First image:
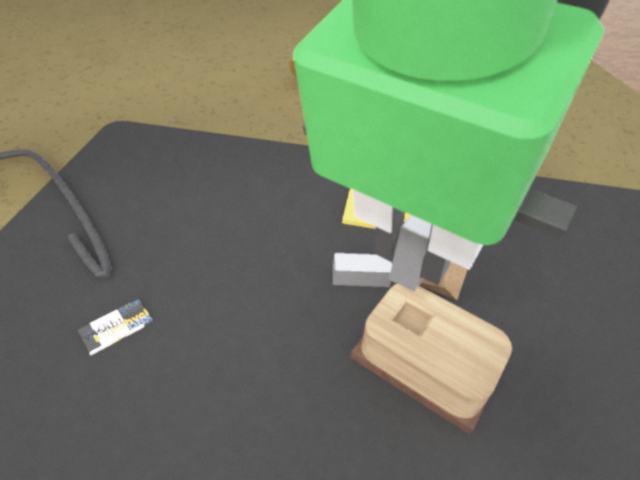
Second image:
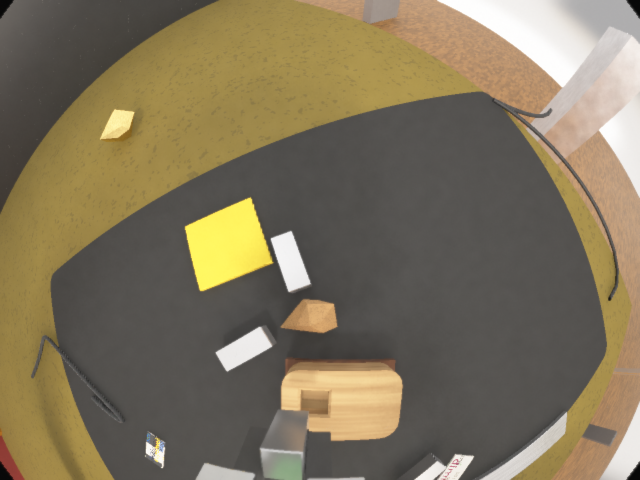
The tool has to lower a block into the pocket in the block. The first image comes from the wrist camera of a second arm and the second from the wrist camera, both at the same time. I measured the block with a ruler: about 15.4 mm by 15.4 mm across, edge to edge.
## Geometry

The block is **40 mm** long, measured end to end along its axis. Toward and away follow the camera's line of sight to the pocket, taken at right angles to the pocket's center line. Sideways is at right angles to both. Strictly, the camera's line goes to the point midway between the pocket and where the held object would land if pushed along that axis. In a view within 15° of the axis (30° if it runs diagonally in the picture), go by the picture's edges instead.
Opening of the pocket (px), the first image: x=412, y=316
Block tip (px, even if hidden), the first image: x=407, y=277
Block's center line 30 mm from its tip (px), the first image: x=418, y=238
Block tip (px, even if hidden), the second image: x=293, y=422
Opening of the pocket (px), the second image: x=314, y=403
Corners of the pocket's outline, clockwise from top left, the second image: x=300, y=390, x=328, y=391, x=327, y=415, x=300, y=414
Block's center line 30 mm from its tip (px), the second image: x=285, y=453
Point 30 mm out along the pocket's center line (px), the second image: x=312, y=425
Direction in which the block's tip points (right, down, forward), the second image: [0.01, 0.27, 0.96]
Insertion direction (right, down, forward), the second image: [0.01, 0.27, 0.96]
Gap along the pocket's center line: 28 mm
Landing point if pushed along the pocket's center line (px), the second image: x=299, y=402
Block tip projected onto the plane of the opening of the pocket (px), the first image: x=398, y=308
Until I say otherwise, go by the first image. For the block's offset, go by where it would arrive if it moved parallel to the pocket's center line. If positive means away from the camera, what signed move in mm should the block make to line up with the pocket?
-2 mm
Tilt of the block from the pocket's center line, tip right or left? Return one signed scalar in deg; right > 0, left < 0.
0
